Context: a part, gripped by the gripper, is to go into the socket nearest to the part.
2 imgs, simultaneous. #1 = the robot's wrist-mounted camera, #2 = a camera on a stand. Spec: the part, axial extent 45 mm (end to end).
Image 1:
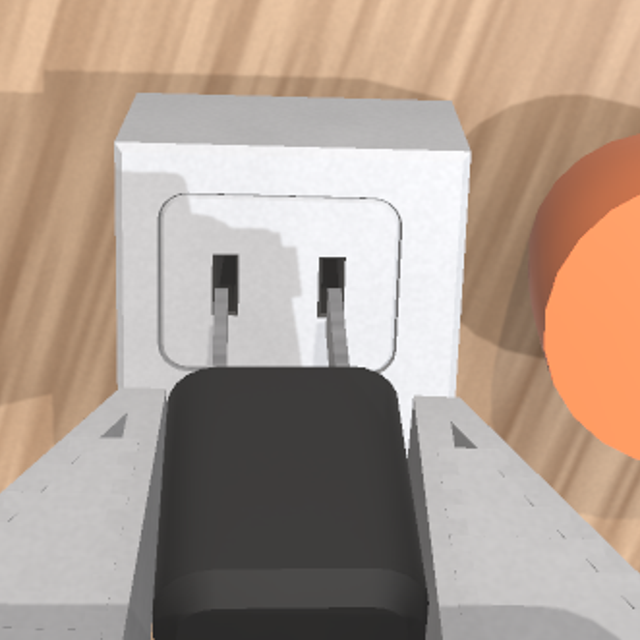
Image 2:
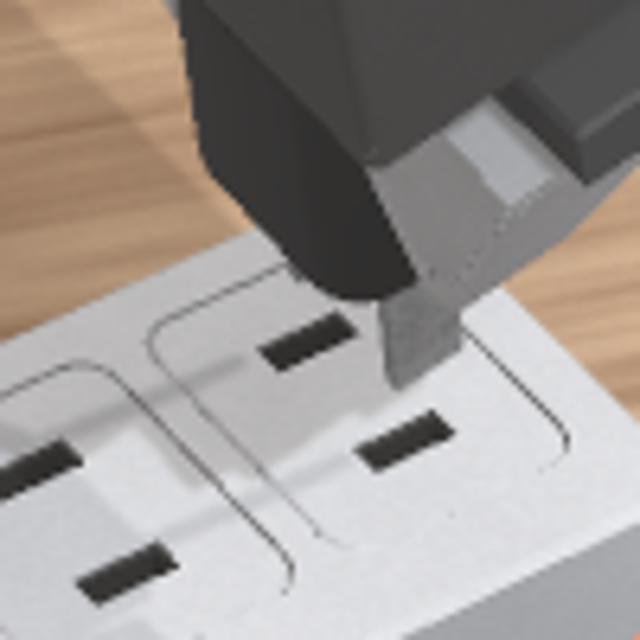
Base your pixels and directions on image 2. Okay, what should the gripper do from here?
Swing the part's back end 8° right and 12° farther from the camera, pivoting on its tip. Shift the part 1 mm left and 1 mm closer to the camera. Then push it straight in.
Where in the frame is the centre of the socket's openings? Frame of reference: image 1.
(278, 286)
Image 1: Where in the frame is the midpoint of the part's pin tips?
(277, 308)
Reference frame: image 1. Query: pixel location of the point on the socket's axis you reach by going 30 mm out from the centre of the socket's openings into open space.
(271, 421)
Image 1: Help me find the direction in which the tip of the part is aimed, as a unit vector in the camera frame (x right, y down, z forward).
[-0.03, -0.48, 0.88]
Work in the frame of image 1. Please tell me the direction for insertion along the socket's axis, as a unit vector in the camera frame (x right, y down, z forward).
[0.01, -0.26, 0.97]
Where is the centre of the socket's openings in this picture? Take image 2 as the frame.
(356, 391)
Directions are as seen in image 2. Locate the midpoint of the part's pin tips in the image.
(376, 313)
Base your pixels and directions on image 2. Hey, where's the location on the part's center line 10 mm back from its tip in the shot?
(366, 237)
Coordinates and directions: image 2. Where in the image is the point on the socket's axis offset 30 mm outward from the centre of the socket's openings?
(391, 104)
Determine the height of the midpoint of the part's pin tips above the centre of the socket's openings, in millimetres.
8
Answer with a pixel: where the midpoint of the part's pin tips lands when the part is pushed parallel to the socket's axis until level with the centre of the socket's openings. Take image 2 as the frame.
(367, 386)
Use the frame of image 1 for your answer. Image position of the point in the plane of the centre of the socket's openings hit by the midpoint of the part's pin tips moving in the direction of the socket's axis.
(278, 278)
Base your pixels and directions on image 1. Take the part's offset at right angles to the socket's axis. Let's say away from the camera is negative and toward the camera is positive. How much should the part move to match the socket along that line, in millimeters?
-1 mm
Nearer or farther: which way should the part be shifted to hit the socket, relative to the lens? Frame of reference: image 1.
Farther
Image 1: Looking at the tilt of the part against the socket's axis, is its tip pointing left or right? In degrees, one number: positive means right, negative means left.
-3
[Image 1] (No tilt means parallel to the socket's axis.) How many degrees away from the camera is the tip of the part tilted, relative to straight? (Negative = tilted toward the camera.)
-14°
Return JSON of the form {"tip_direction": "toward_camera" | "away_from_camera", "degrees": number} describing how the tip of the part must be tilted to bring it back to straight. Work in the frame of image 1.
{"tip_direction": "away_from_camera", "degrees": 14}
